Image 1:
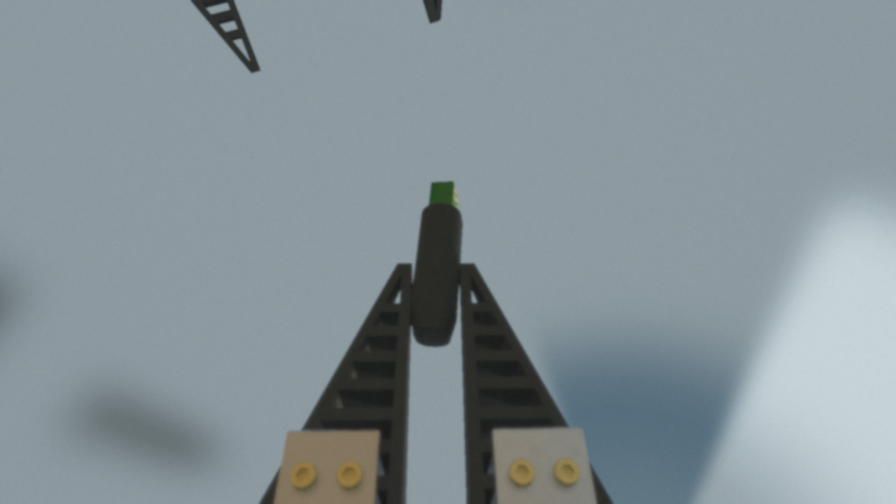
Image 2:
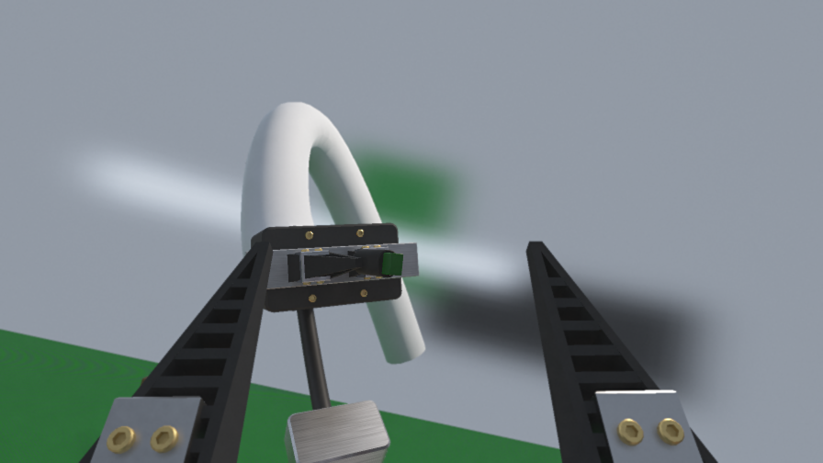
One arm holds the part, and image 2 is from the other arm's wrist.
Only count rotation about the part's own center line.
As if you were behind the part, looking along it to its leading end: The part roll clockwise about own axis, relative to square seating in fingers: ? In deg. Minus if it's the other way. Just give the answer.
-9

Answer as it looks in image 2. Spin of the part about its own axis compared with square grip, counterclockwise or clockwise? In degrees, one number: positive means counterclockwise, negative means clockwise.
-9

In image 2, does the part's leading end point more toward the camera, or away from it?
toward
